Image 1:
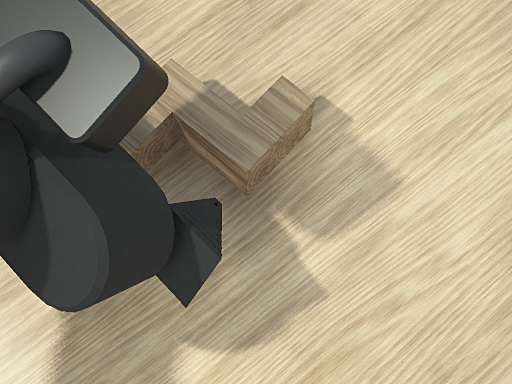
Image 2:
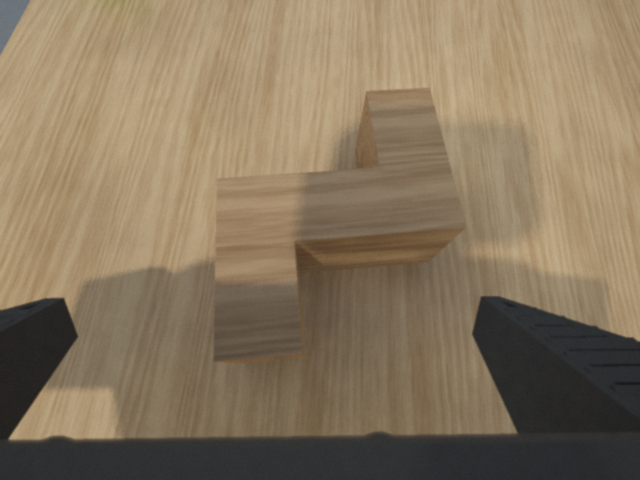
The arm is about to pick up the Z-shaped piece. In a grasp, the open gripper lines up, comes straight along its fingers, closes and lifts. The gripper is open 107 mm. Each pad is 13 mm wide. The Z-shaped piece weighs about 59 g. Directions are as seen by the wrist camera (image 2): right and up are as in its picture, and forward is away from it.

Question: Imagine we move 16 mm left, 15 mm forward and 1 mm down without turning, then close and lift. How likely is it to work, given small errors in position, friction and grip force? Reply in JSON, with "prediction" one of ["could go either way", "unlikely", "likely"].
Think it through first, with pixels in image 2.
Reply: Open fingertips: (54, 309) and (402, 307)
Their height above the table: 17 mm
Way in: clear.
The fingers overlap it by 23 mm from their tips.
Width at the pads: 22 mm
Once gripped, the pads press on it head-on.
Weight: about 59 g
Center of mass: (335, 225)
The pads can hold that.
Answer: {"prediction": "likely"}

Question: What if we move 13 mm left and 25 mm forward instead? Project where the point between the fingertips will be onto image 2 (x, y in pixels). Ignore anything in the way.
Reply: (247, 300)

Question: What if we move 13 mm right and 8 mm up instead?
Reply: (325, 285)

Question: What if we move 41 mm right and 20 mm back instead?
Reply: (465, 339)

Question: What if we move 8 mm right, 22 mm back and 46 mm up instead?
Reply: (301, 111)

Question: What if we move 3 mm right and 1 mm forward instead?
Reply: (286, 315)

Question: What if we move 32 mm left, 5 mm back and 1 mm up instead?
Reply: (146, 317)
